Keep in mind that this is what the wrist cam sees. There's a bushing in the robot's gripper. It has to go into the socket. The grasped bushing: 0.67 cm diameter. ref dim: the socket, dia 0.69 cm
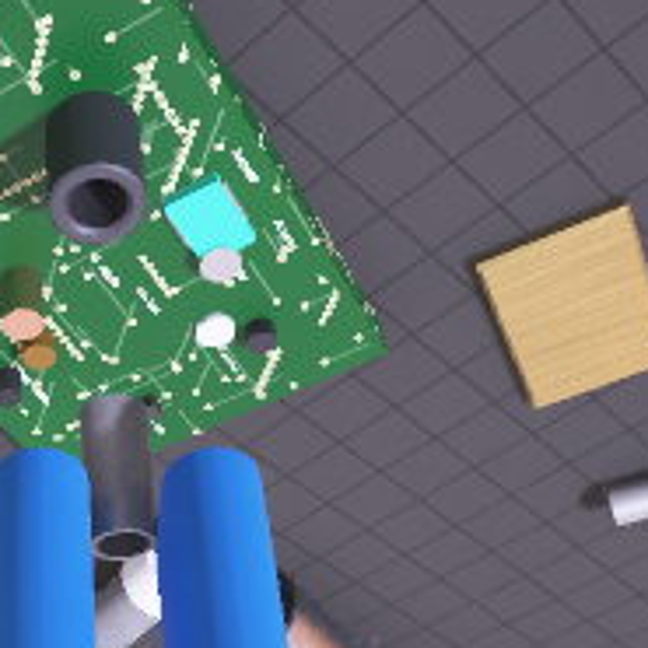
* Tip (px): (112, 412)
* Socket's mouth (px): (98, 207)
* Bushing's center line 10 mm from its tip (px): (120, 502)
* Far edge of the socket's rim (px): (99, 231)
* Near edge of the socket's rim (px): (96, 182)
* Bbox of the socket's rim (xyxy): [67, 182, 128, 231]
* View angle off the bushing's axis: 58 degrees
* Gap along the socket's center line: 32.1 mm
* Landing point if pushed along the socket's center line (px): (97, 203)
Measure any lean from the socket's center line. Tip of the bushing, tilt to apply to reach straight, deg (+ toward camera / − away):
-11°
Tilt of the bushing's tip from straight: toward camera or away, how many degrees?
Toward, 11°
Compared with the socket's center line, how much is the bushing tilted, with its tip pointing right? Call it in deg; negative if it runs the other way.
0
